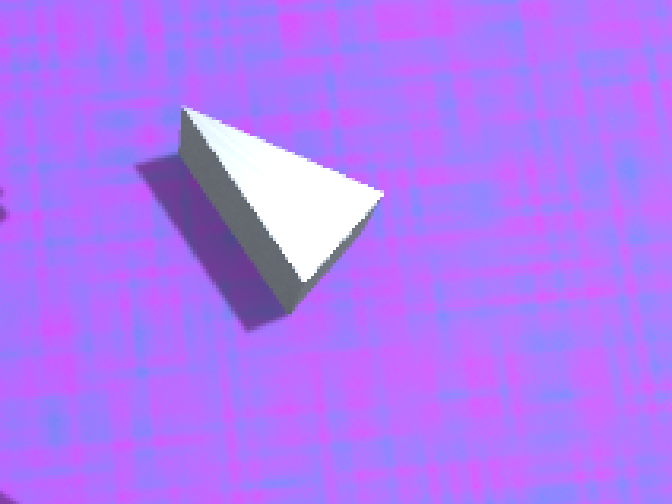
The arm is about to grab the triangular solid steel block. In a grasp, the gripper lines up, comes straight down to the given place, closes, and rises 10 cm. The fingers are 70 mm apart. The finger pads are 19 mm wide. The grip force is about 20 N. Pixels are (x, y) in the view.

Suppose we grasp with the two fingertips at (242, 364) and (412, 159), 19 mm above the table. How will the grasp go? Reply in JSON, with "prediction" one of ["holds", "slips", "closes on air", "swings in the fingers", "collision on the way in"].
{"prediction": "holds"}
